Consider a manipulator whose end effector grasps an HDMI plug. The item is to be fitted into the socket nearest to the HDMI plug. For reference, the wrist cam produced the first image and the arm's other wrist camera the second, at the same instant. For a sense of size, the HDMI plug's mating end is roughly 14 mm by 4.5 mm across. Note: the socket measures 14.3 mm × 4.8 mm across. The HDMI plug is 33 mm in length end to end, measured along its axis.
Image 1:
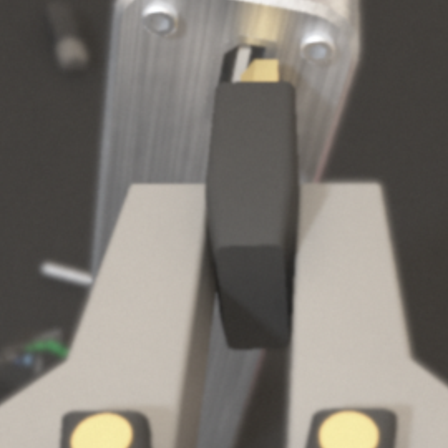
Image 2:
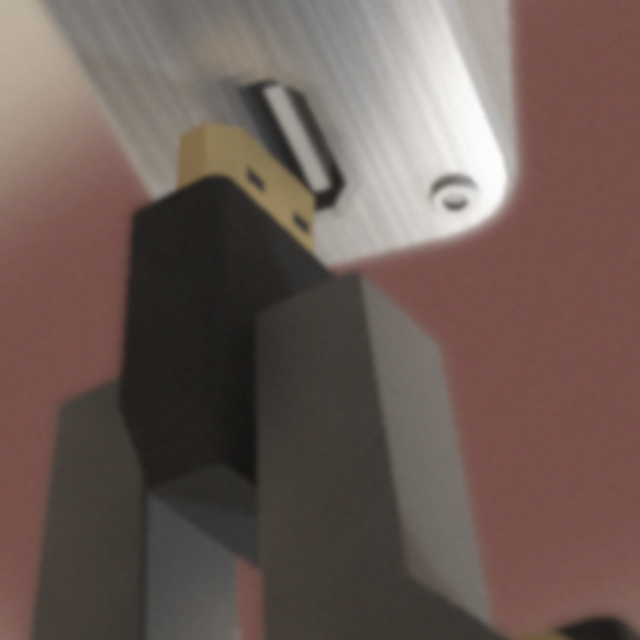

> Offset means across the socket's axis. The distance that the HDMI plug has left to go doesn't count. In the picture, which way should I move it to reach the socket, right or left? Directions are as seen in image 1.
left

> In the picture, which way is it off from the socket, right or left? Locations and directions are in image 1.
right

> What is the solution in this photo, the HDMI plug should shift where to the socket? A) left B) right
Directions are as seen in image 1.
A

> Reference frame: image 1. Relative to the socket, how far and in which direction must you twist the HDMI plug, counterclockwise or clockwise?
Twist it 13° clockwise.

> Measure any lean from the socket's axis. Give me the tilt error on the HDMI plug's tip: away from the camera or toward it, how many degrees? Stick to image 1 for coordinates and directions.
Away from the camera, 7°

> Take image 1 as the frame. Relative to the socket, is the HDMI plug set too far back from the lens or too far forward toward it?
Too far back from the lens, 1 mm.

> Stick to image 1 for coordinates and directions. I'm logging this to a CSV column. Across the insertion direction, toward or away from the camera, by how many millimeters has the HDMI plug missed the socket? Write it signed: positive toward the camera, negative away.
-1

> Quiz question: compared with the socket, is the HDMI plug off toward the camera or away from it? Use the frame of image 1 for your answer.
Away from it
